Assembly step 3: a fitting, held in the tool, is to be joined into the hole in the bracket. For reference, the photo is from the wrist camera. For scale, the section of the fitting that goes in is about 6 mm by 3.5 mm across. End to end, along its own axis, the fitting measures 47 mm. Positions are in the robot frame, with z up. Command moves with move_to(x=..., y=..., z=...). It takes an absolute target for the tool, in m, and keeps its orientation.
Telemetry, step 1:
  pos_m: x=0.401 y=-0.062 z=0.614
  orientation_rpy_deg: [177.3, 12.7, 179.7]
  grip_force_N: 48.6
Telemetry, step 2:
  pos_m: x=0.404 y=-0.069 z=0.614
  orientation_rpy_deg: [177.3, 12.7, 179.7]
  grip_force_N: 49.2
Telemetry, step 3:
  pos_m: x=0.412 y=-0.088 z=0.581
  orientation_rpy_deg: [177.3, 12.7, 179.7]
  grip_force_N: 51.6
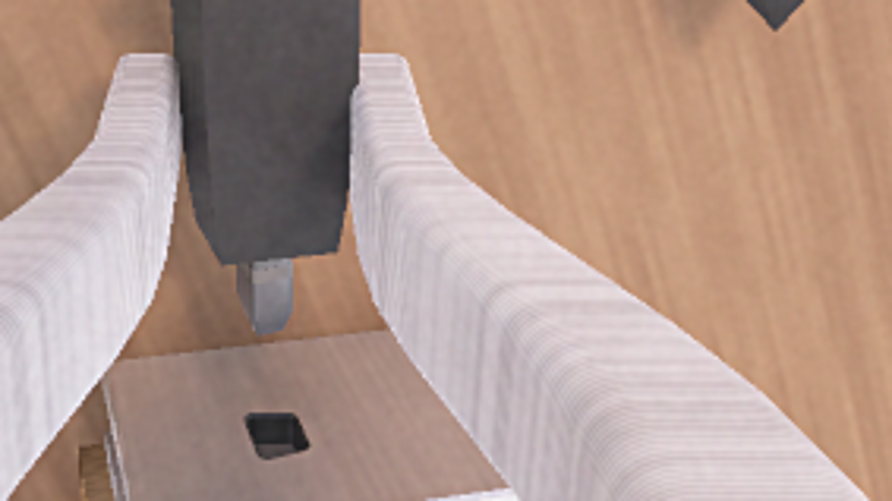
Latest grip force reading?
51.6 N
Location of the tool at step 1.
x=0.401 y=-0.062 z=0.614
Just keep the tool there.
move_to(x=0.412, y=-0.088, z=0.581)
